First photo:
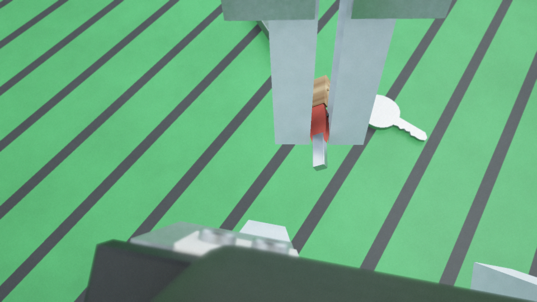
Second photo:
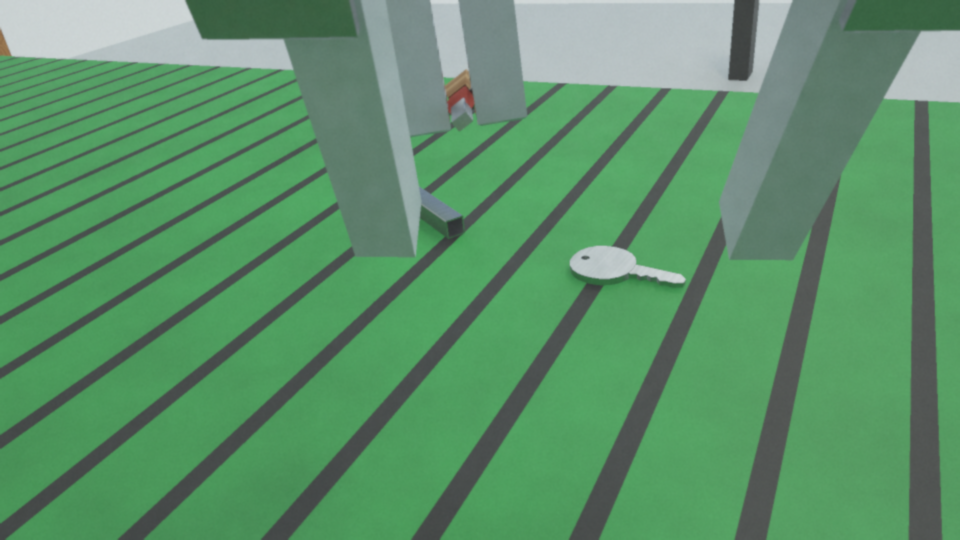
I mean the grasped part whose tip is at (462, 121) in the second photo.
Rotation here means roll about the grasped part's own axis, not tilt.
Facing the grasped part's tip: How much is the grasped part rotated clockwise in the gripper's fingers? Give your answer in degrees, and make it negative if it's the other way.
-29
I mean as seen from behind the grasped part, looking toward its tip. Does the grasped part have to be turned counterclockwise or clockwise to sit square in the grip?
counterclockwise
